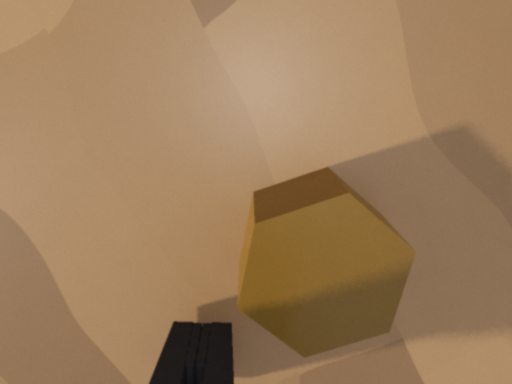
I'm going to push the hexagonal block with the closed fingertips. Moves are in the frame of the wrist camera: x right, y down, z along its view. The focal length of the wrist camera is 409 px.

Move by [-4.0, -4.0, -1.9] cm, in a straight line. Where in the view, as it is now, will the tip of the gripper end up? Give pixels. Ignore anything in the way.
[17, 220]

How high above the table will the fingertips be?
1.0 cm

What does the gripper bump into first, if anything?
Nothing
